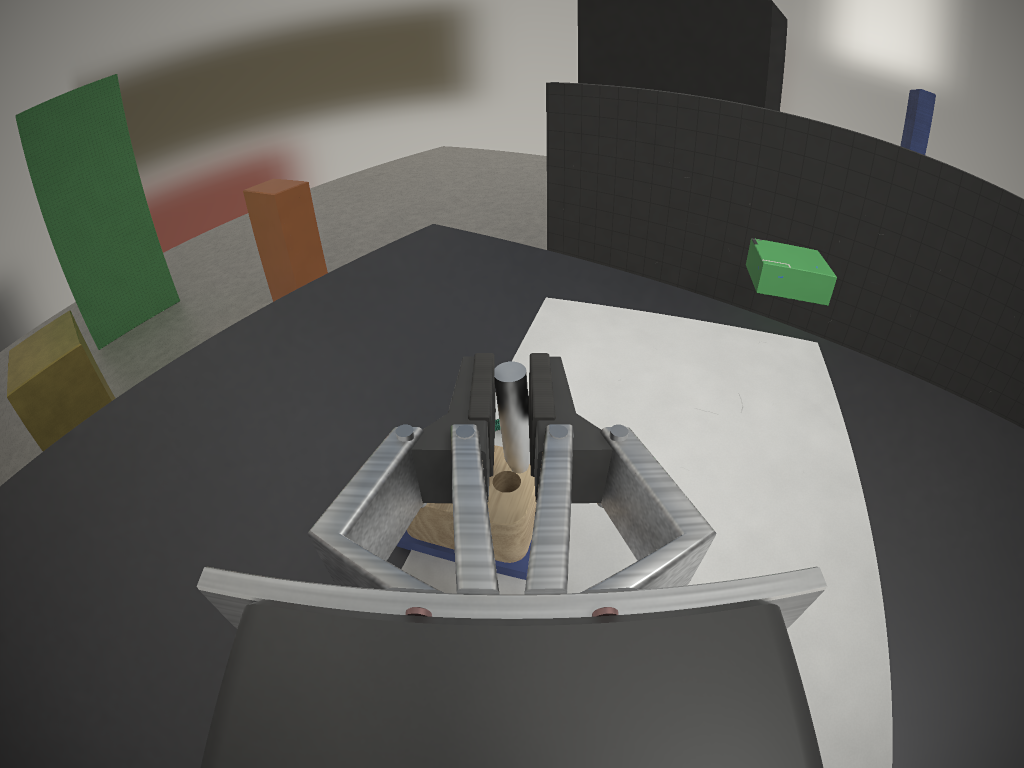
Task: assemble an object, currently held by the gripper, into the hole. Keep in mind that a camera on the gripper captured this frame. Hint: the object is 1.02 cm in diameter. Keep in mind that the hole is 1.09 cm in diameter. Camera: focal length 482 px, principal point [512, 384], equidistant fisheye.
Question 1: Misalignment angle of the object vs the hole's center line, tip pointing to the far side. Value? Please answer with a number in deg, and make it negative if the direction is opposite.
1
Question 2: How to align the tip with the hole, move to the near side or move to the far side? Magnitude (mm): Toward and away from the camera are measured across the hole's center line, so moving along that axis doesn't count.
0.1 mm to the near side
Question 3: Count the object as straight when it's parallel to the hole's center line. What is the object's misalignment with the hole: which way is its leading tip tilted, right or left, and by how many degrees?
Right, 3 degrees
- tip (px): [519, 466]
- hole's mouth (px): [506, 481]
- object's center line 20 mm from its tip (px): [515, 428]
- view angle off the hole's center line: 40°
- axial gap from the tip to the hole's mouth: 8.2 mm
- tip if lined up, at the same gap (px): [505, 467]
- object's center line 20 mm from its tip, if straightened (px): [518, 427]
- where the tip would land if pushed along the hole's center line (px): [519, 480]
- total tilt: 3°
